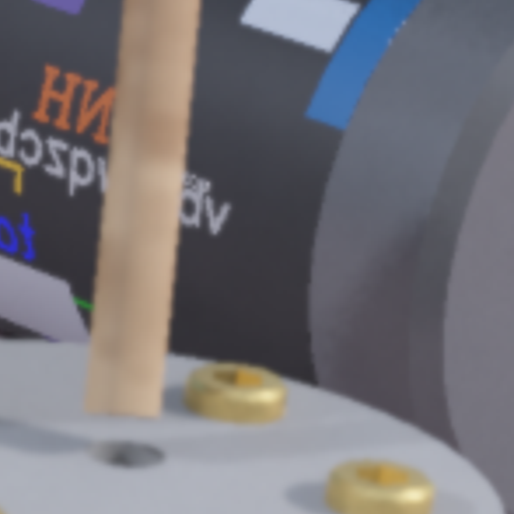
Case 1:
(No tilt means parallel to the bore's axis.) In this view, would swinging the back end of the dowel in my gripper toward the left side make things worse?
Yes
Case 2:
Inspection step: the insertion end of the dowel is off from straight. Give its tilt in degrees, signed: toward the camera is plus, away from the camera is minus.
20°
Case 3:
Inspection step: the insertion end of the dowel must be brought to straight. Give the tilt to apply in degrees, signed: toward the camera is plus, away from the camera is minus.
-20°
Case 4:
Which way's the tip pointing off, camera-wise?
Toward the camera.
